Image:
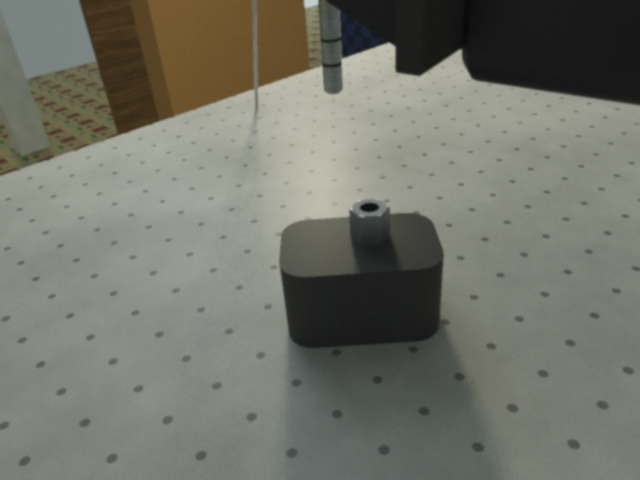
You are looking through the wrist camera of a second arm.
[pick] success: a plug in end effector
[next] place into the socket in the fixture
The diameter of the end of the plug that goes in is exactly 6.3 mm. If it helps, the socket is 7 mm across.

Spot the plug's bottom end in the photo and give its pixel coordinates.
[333, 92]
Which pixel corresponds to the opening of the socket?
[369, 207]
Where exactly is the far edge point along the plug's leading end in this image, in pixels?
[333, 89]
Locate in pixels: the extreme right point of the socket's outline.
[379, 207]
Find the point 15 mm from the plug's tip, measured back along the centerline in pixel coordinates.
[330, 44]
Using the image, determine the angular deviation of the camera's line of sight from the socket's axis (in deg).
60
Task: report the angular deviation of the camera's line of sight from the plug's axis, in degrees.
70
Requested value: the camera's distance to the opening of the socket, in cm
19.4 cm
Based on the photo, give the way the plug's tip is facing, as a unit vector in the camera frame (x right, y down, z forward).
[0.07, 0.81, 0.59]
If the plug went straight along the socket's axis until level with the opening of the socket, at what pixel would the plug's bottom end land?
[339, 199]
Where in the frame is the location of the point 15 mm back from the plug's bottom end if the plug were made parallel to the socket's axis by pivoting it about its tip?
[330, 44]
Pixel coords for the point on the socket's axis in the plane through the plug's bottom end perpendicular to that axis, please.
[366, 97]
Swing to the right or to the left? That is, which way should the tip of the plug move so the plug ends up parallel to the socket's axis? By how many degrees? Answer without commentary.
0°
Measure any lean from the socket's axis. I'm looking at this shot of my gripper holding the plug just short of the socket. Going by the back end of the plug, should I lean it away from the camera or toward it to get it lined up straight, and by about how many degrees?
Away from the camera, 3°
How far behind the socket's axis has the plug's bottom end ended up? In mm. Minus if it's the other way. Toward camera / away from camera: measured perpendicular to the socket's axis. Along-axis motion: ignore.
6.8
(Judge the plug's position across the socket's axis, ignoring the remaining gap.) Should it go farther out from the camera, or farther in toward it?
Farther in toward the camera, 6.8 mm.
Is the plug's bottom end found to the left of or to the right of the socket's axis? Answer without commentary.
Left
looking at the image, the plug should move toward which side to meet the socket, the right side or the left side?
the right side
